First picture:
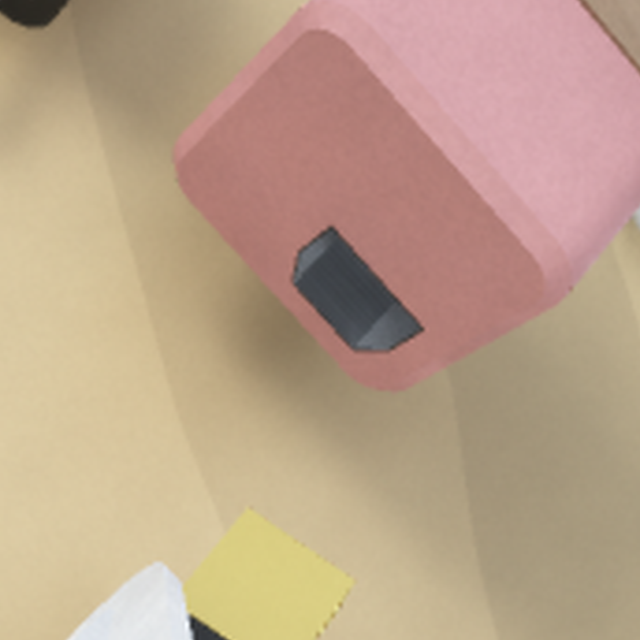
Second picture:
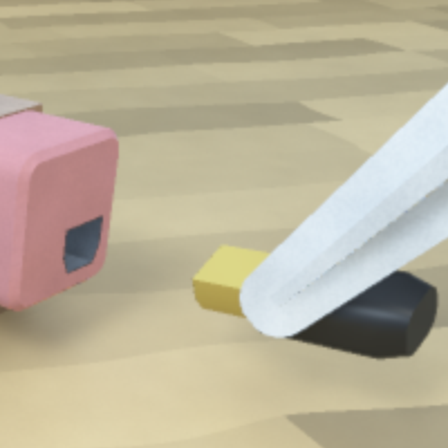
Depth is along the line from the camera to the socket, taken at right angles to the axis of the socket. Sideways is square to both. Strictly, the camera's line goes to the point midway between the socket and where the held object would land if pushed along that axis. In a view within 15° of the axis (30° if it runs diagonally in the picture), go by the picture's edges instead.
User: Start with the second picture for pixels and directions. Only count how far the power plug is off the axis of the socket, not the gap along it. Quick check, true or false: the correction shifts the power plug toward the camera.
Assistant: True

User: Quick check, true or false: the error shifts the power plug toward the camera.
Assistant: False

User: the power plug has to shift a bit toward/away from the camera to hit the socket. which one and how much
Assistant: toward, 17.2 mm

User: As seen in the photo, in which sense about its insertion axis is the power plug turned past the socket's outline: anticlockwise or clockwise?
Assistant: anticlockwise

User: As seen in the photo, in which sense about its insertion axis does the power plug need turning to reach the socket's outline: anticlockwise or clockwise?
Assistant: clockwise

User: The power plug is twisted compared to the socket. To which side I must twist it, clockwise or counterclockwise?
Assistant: Clockwise

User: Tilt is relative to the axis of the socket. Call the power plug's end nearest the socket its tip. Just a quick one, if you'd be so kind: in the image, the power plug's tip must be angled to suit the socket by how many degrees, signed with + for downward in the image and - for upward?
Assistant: -5.6°

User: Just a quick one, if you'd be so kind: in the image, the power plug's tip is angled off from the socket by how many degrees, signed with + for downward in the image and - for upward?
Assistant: +5.6°

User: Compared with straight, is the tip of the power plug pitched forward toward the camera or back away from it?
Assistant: The tip is pitched back away from the camera.

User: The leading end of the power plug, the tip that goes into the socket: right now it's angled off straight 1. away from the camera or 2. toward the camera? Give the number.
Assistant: 1

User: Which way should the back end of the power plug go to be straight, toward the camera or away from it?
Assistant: Away from the camera, by 2.2°.
